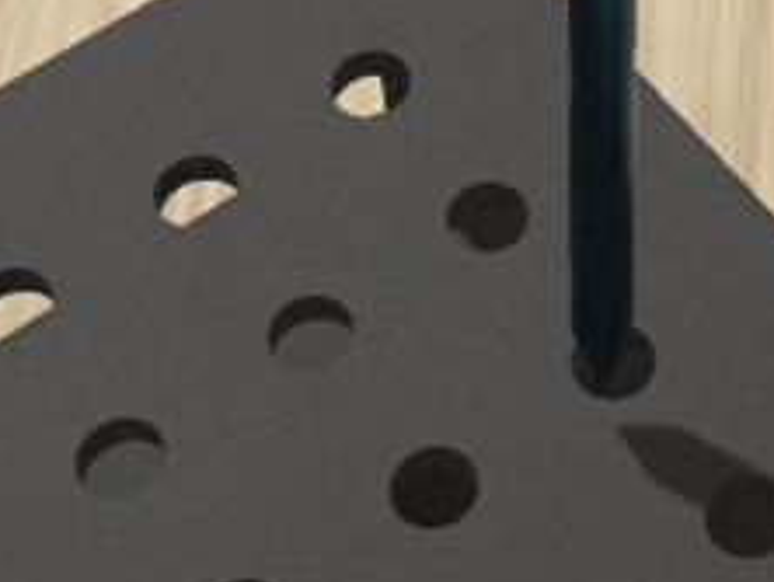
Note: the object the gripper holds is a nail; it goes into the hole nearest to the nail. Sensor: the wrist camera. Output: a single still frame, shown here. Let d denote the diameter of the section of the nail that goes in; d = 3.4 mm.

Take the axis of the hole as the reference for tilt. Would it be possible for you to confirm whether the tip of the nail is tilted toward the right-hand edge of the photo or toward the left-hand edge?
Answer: It is tilted toward the left-hand edge.
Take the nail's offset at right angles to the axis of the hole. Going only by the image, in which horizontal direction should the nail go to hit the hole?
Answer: Rightward
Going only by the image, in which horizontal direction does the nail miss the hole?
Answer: Leftward
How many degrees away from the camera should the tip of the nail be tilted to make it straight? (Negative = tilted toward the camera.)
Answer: 14.7°
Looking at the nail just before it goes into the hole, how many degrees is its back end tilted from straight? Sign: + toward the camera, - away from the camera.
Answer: -14.7°
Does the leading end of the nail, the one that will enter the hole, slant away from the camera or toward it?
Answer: toward
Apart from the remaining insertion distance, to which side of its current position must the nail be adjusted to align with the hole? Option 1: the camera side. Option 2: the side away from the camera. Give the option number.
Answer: 2
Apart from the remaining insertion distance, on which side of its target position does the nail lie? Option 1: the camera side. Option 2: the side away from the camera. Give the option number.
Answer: 1
